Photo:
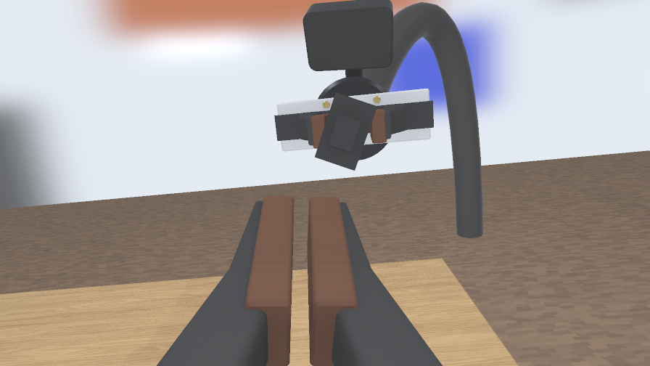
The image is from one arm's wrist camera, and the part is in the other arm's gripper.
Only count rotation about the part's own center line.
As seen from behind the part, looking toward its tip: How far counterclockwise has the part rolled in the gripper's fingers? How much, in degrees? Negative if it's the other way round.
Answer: +24

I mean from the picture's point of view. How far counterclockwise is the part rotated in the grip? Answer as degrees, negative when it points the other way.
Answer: -24
